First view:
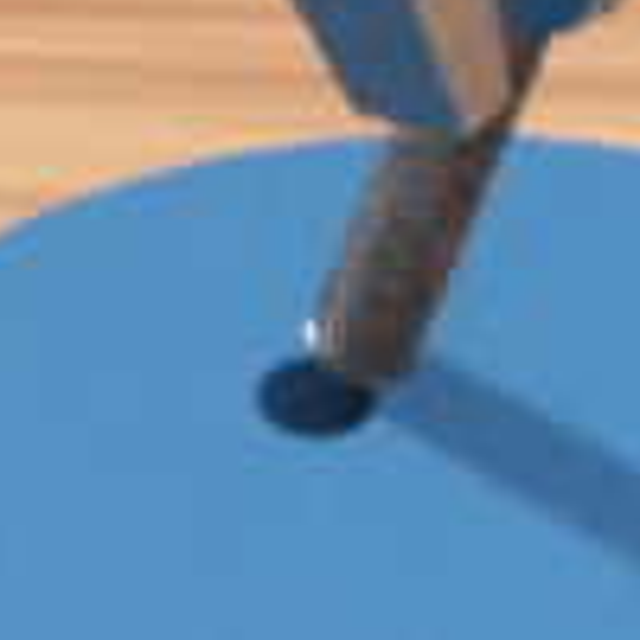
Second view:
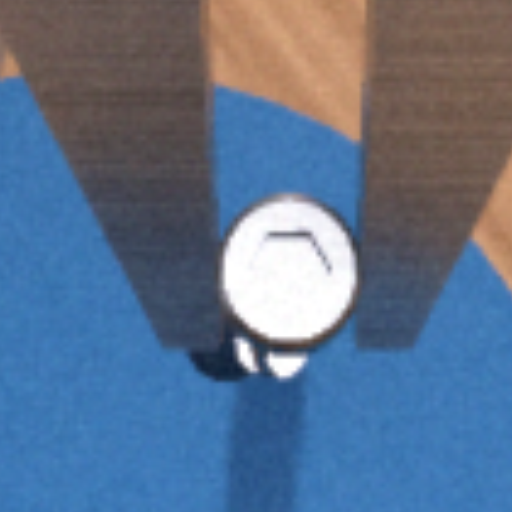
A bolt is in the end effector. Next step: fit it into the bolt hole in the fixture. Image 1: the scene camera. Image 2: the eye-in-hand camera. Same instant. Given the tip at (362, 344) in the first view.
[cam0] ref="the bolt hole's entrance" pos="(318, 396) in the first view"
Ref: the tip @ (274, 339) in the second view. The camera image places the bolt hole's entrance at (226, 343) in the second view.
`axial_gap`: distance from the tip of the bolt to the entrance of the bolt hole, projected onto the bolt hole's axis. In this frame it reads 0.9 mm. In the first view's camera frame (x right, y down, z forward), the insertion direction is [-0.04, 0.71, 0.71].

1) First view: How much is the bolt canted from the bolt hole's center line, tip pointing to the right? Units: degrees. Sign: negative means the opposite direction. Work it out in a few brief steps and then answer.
Tip at (362, 344)
20 mm back along its center line: (465, 95)
If it were straight, that would be at (366, 48)
The difference has a component of 99.4 px to the right
At about 19.84 px/mm, that's 99.4 / 19.84 = 5.0 mm
Its top leans asin(5.0 / 20) = 14° that way, so its tip points to the left
Final answer: -14
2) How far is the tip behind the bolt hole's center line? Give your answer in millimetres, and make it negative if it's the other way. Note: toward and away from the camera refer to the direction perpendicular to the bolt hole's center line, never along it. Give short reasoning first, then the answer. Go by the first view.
The first view: tip at (362, 344), bolt hole at (318, 396)
The second view: tip at (274, 339), bolt hole at (226, 343)
Let g be the gap along the axis, d the offset away from the first view's camera, and s the offset to the right in the first view
s ≈ 2.3 mm
In the first view it looks 2.7 mm out along the axis: 0.74 g + 0.67 d = 2.7
In the second view it looks 3.8 mm across the axis (right is positive): 0.87 d + 0.5 s = 3.8
Solving: g = 0.9 mm, d = 3.0 mm
Final answer: 3.0
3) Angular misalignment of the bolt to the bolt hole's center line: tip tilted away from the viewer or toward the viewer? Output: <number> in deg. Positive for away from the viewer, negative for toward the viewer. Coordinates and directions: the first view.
8
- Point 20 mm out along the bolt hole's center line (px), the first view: (320, 101)
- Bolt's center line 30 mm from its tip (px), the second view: (286, 283)
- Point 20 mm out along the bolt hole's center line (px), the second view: (215, 227)
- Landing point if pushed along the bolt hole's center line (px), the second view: (274, 343)
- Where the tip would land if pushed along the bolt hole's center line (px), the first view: (362, 357)
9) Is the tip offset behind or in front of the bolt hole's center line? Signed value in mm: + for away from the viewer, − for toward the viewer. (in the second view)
-0.3
